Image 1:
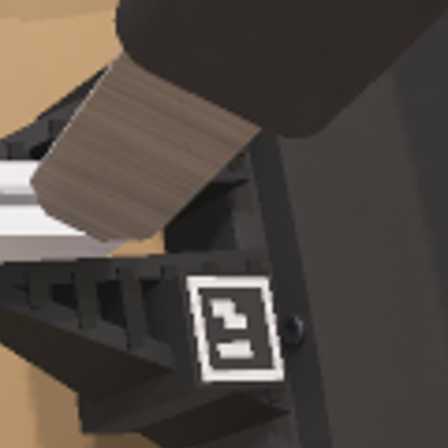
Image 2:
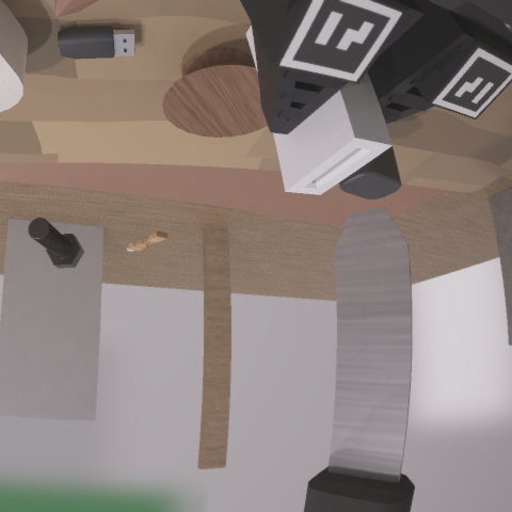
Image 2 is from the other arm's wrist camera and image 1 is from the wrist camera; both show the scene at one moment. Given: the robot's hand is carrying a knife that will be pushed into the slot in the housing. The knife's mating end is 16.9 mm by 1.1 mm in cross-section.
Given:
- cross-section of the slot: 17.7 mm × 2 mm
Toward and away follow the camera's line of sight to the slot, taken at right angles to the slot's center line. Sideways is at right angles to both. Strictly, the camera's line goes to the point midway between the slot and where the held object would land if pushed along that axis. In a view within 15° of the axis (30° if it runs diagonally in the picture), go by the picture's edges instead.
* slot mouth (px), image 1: [43, 198]
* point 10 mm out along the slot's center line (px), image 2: [345, 217]
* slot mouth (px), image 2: [335, 170]
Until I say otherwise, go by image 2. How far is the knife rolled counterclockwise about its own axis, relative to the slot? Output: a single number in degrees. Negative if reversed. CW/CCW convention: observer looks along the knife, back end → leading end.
-29
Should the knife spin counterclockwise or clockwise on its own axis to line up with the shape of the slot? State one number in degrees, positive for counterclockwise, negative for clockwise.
29
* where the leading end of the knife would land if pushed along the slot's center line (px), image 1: [49, 246]
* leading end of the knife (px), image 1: [73, 226]
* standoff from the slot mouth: 8.1 mm
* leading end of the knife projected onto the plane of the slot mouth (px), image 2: [358, 173]
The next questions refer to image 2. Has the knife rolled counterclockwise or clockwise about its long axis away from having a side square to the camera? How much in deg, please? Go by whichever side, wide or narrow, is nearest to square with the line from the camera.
17° counterclockwise
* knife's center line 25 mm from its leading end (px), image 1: [134, 156]
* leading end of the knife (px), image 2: [366, 210]
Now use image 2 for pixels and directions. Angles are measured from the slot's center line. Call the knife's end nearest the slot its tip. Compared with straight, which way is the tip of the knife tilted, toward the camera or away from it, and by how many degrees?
Toward the camera, 5°
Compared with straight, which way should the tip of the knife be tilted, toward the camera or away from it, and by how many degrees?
Away from the camera, 5°
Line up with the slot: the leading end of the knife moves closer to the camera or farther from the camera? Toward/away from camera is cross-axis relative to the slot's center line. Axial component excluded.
closer
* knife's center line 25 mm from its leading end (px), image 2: [373, 335]
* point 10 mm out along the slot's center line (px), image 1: [73, 171]
